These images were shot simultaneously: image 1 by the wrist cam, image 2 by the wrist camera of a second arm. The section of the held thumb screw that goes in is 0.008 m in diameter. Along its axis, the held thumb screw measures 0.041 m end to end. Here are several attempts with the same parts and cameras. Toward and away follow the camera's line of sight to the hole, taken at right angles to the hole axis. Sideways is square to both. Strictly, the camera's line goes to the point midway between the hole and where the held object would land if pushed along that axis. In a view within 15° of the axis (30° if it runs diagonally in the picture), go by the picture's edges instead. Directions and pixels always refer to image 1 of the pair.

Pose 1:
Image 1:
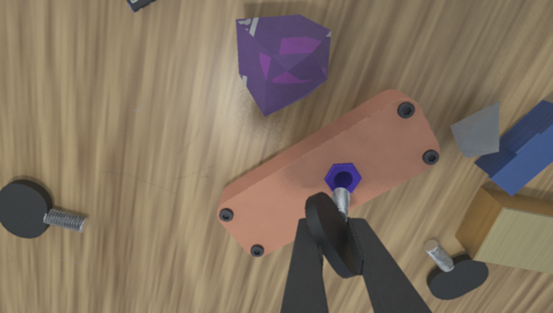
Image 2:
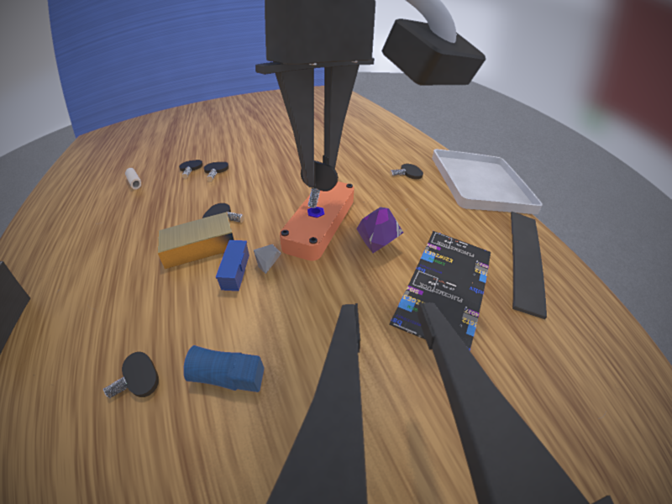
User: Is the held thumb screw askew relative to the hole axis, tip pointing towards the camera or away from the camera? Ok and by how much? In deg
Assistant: away, 6°
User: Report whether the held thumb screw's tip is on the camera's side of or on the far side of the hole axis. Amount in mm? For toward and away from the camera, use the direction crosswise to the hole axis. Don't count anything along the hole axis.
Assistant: far side, 6.4 mm
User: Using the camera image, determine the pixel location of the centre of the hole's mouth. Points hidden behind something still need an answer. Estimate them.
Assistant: (343,179)
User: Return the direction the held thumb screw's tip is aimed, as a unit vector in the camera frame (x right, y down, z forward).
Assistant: [0.26, -0.39, 0.88]

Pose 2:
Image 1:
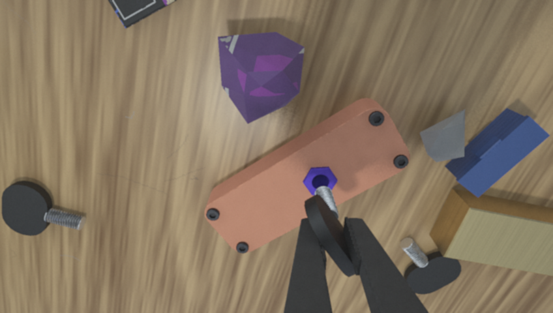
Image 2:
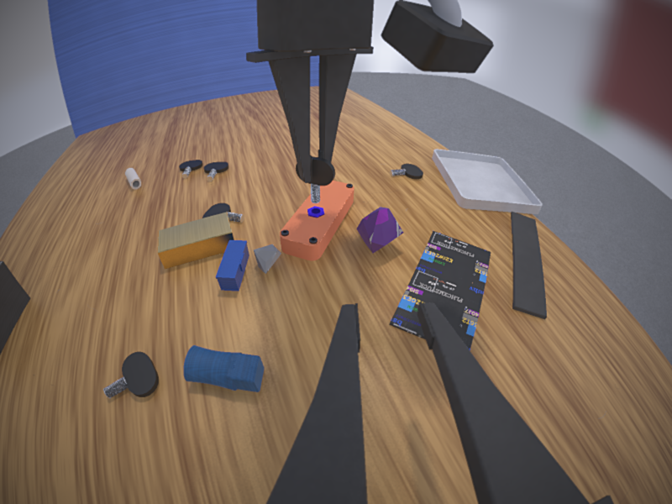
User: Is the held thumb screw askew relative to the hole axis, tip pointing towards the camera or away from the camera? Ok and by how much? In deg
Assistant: 0°
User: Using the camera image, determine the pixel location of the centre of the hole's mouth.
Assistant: (320,182)
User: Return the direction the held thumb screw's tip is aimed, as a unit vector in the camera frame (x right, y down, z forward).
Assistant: [0.00, -0.42, 0.91]

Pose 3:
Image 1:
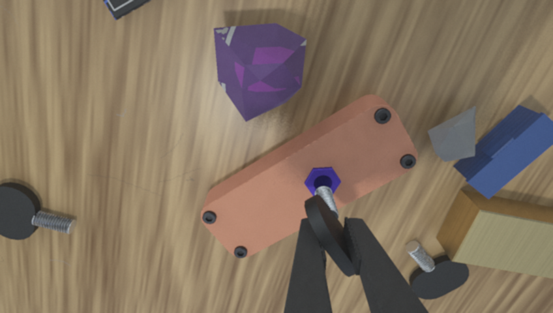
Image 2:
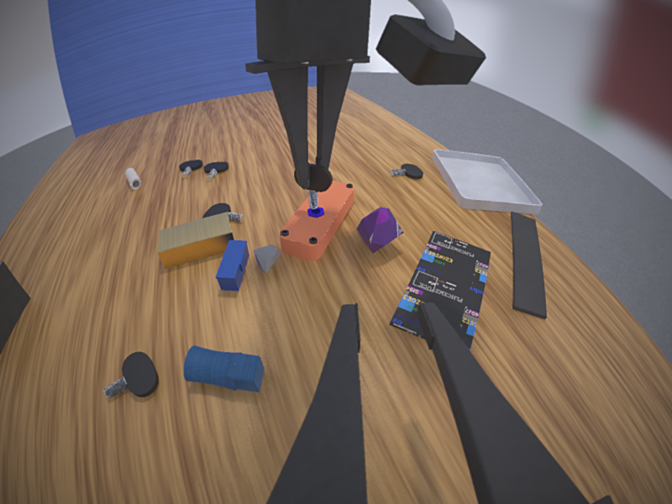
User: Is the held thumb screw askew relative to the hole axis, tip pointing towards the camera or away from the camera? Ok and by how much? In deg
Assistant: 0°
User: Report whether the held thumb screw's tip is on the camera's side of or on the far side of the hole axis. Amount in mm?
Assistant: far side, 3.6 mm
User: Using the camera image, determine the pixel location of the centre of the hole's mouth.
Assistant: (322,183)
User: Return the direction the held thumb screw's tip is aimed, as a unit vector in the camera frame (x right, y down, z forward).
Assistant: [0.00, -0.42, 0.91]
